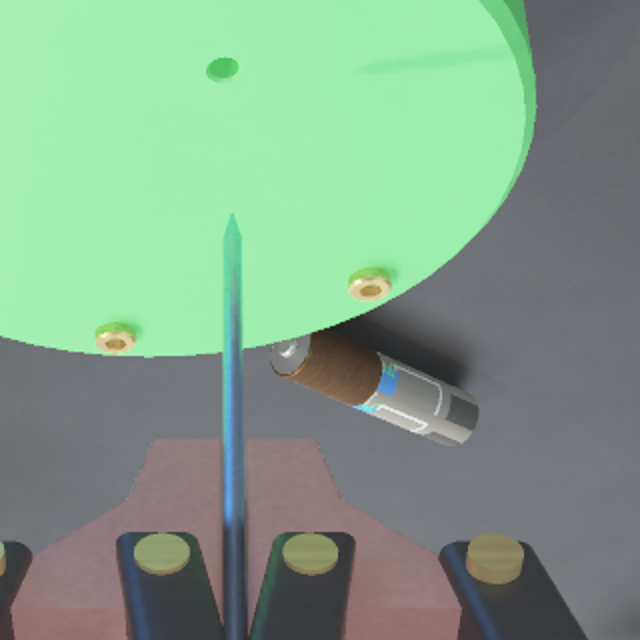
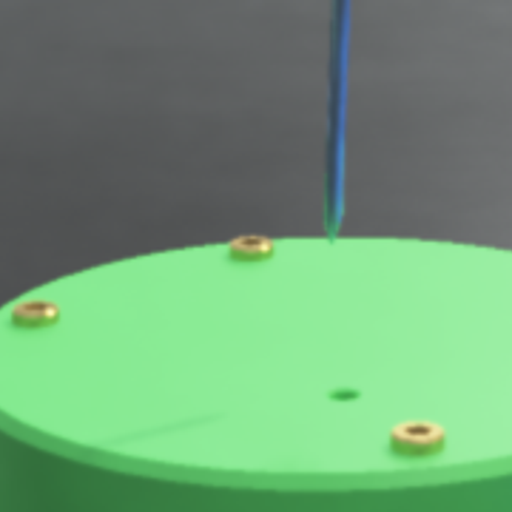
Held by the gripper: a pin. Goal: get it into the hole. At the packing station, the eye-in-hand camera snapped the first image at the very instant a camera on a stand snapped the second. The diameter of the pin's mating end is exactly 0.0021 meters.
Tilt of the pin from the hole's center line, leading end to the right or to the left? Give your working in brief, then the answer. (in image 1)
Leading end at (232, 214)
30 mm back along its center line: (233, 467)
If it were straight, that would be at (248, 468)
The difference has a component of 14.6 px to the left
At about 10.12 px/mm, that's 14.6 / 10.12 = 1.4 mm
Its back end leans asin(1.4 / 30) = 3° that way, so its leading end points to the right
=> right

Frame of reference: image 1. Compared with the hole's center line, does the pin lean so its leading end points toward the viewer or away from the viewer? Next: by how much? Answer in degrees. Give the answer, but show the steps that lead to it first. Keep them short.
If it were straight, the pin would be seen about 55° from end-on
It's seen about 54° from end-on
Its back end leans 55 - 54 = 1° toward the viewer, so its leading end points away from the viewer
=> away, 1 degree

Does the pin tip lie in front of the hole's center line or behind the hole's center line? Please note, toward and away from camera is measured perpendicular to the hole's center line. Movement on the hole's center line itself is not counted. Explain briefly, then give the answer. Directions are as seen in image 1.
Image 1: leading end at (232, 214), hole at (224, 70)
Image 2: leading end at (331, 244), hole at (343, 394)
Let g be the gap along the axis, d the offset away from image 1's camera, and s the offset to the right in image 1
s ≈ -0.1 mm
In image 1 it looks 14.4 mm out along the axis: 0.76 g + 0.65 d = 14.4
In image 2 it looks -1.1 mm across the axis (right is positive): -0.51 d - 0.86 s = -1.1
Solving: g = 17.0 mm, d = 2.3 mm
=> behind
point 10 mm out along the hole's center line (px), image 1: (228, 146)
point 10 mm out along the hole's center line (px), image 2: (342, 309)
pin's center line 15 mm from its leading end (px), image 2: (336, 113)
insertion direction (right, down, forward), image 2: [0.03, 0.96, 0.29]
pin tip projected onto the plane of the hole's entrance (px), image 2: (333, 388)
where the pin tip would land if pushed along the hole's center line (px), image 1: (224, 84)
